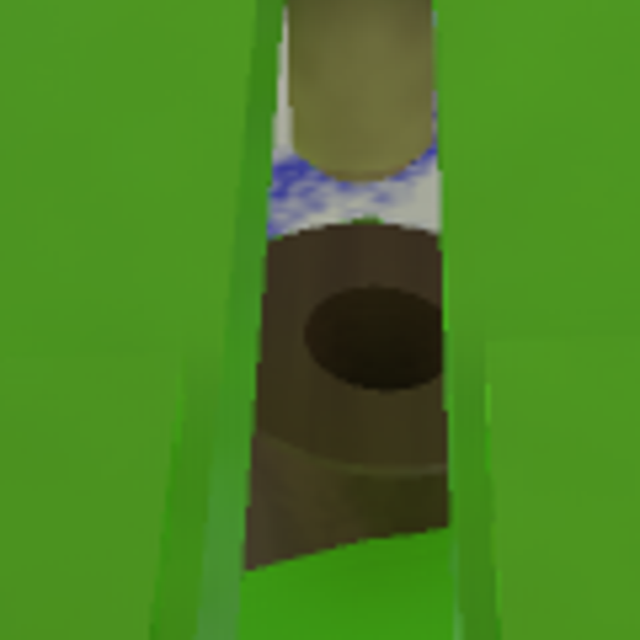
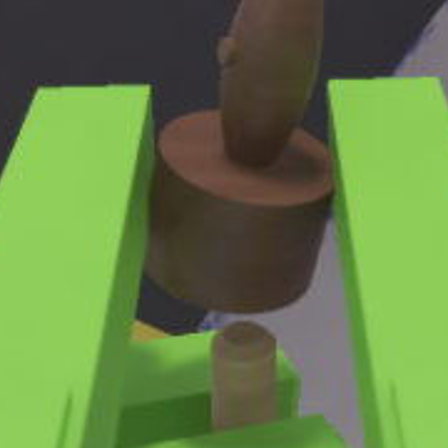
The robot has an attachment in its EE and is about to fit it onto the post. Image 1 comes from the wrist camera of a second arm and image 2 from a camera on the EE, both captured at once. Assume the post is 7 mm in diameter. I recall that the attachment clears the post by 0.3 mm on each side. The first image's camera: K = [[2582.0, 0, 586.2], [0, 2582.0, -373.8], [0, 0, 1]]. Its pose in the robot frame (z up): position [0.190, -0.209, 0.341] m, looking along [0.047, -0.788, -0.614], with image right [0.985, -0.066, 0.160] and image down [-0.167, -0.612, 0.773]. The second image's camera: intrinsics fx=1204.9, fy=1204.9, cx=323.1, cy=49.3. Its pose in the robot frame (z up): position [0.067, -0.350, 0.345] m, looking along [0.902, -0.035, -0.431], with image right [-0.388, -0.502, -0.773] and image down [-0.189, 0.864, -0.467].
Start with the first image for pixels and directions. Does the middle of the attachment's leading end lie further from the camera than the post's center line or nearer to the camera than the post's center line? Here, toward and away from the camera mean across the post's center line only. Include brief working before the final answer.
The first image: leading end at (381, 337), post at (363, 161)
The second image: leading end at (226, 261), post at (243, 332)
Let g be the gap along the axis, d the offset away from the first image's camera, and s the offset to the right in the first image
s ≈ 0.7 mm
In the first image it looks 8.5 mm out along the axis: 0.89 g - 0.46 d = 8.5
In the second image it looks -1.8 mm across the axis (right is positive): 0.94 d - 0.33 s = -1.8
Solving: g = 8.7 mm, d = -1.7 mm
=> Nearer
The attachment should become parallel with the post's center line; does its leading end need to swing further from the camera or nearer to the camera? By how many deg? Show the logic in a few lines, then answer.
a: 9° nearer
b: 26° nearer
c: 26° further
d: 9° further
Leading end at (381, 337)
10 mm back along its center line: (360, 491)
If it were straight, that would be at (385, 513)
The difference has a component of 19.4 px further from the camera
At about 11.8 px/mm, that's 19.4 / 11.8 = 1.6 mm
Its rear end leans asin(1.6 / 10) = 9° that way, so its leading end points nearer to the camera
=> d
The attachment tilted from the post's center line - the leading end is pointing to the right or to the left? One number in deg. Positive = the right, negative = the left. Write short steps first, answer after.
Leading end at (381, 337)
10 mm back along its center line: (360, 491)
If it were straight, that would be at (385, 513)
The difference has a component of 24.6 px to the left
At about 19.82 px/mm, that's 24.6 / 19.82 = 1.2 mm
Its rear end leans asin(1.2 / 10) = 7° that way, so its leading end points to the right
=> 7
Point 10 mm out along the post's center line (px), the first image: (367, 341)
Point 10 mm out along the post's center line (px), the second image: (243, 250)
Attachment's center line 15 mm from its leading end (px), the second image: (254, 136)
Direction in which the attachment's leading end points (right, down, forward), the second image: [-0.22, 0.89, 0.39]
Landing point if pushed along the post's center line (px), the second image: (226, 332)
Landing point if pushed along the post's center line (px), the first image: (377, 176)
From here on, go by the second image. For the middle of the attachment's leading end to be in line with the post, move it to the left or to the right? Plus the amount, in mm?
1.8 mm right
